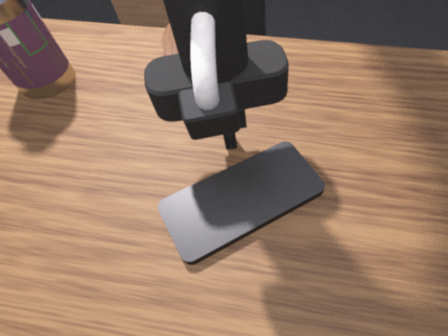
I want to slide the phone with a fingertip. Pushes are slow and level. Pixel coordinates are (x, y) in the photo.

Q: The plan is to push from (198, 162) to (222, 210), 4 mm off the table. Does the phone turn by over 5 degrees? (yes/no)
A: yes
